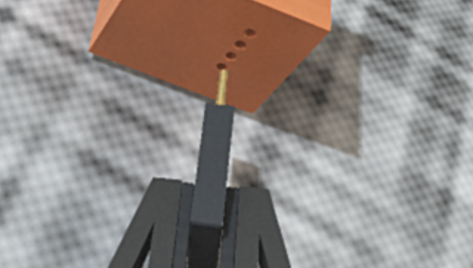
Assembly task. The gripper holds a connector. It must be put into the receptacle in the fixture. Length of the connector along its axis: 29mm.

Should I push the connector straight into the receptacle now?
No. Roll the connector 23° clockwise, as seen from its back end. Move the connector 1.4 mm to the right. Then slide it straight in.
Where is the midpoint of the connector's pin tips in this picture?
(222, 92)
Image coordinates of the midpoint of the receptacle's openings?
(235, 50)
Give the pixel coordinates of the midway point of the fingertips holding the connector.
(209, 192)
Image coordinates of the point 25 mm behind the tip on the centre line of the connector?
(206, 228)
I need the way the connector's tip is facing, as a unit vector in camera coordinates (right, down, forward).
[0.15, -0.76, 0.64]
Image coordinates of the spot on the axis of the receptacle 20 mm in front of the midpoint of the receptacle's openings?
(224, 149)
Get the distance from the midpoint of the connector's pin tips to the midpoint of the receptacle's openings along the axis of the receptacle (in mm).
9.4 mm
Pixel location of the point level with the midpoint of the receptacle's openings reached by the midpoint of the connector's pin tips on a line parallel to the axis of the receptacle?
(227, 48)
